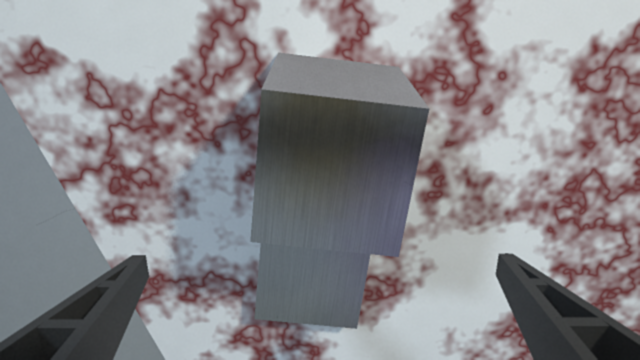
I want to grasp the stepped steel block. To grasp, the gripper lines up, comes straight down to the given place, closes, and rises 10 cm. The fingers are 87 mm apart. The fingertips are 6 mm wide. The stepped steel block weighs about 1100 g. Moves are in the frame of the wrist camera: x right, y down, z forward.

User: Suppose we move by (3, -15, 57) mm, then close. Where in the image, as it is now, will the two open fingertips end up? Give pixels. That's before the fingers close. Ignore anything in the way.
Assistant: (208, 197) and (449, 195)

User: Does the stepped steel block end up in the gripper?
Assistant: Yes

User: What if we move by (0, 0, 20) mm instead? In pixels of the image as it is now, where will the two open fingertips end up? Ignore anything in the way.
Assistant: (171, 253) and (472, 252)

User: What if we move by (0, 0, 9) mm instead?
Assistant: (158, 260) and (485, 258)

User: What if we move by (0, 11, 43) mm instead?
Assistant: (191, 277) and (452, 276)

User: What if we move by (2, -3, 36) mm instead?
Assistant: (193, 236) and (465, 235)

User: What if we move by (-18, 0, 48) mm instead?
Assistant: (142, 242) and (396, 241)

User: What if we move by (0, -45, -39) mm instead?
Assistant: (72, 41) and (575, 38)
